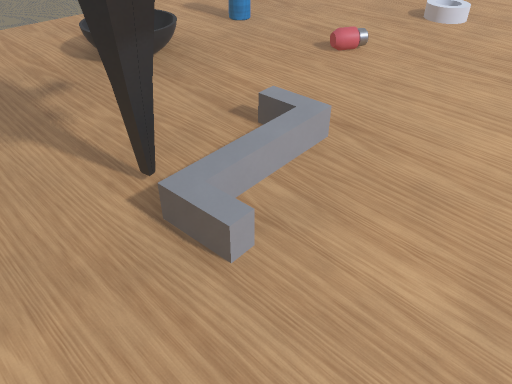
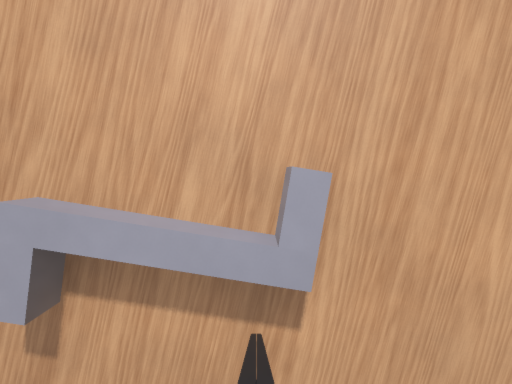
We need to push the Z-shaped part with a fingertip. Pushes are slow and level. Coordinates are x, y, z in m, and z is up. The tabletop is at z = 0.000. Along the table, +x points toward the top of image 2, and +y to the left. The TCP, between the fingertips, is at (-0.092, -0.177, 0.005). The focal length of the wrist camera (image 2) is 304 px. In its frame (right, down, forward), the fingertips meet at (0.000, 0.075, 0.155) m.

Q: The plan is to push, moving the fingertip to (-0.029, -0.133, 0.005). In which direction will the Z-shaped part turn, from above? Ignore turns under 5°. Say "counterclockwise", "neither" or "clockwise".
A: counterclockwise
